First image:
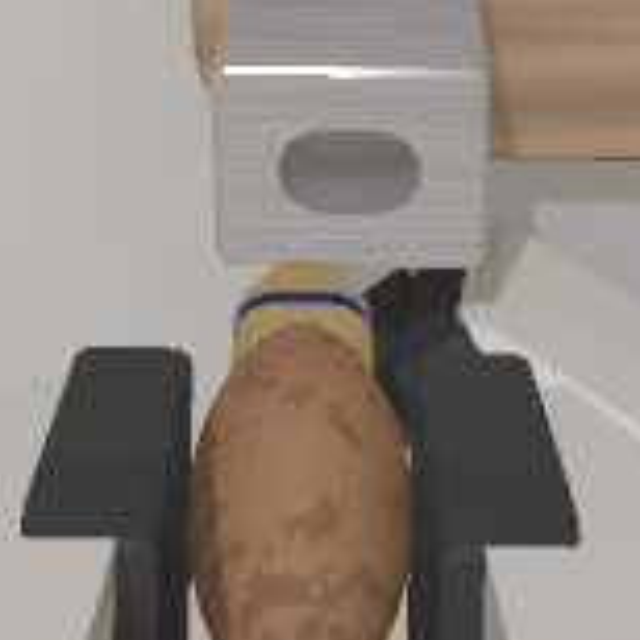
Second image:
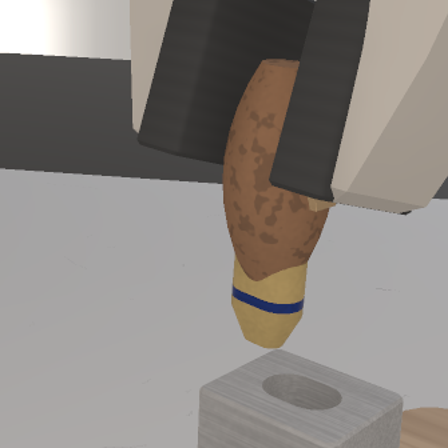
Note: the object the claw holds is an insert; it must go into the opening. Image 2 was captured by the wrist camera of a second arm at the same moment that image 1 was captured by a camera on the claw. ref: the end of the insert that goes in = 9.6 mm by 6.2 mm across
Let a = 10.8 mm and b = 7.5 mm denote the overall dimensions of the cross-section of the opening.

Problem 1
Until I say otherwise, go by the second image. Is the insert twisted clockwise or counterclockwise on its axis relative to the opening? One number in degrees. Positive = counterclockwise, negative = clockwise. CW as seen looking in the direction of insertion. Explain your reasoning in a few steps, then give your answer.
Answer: Across its tip, its midline runs from (247, 332) to (280, 347)
Matched to the opening, that would run from (246, 332) to (280, 347)
So it's rolled about 2° clockwise
=> -2
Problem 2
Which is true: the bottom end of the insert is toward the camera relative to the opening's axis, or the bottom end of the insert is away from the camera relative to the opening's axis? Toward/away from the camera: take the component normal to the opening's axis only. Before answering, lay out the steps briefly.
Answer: The second image: tip at (263, 339), opening at (301, 391)
The first image: tip at (303, 280), opening at (349, 172)
Let g be the gap along the axis, d the offset away from the second image's camera, and s the offset to the right in the second image
s ≈ -5.1 mm
In the second image it looks 5.8 mm out along the axis: 0.89 g + 0.45 d + 0.01 s = 5.8
In the first image it looks 7.9 mm out along the axis: 0.54 g - 0.66 d - 0.52 s = 7.9
Solving: g = 7.5 mm, d = -1.8 mm
=> Toward
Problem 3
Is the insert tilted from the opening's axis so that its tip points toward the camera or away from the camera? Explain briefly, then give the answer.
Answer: If it were straight, the insert would be seen about 66° from end-on
It's seen about 64° from end-on
Its tail end leans 66 - 64 = 2° toward the camera, so its tip points away from the camera
=> Away
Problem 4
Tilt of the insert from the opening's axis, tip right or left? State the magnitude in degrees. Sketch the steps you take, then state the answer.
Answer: Tip at (263, 339)
30 mm back along its center line: (284, 105)
If it were straight, that would be at (275, 103)
The difference has a component of 9.2 px right
At about 8.49 px/mm, that's 9.2 / 8.49 = 1.1 mm
Its tail end leans asin(1.1 / 30) = 2° that way, so its tip points left
=> Left, 2 deg
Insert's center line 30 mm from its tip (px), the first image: (298, 609)
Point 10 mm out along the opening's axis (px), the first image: (345, 250)
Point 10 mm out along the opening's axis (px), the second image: (305, 318)
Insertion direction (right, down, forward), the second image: [-0.04, 0.98, 0.20]
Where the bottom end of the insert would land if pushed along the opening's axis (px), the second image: (260, 394)
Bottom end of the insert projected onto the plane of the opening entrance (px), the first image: (308, 221)
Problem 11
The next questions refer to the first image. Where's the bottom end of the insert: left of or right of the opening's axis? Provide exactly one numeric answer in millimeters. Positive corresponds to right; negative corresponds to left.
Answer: -2.8
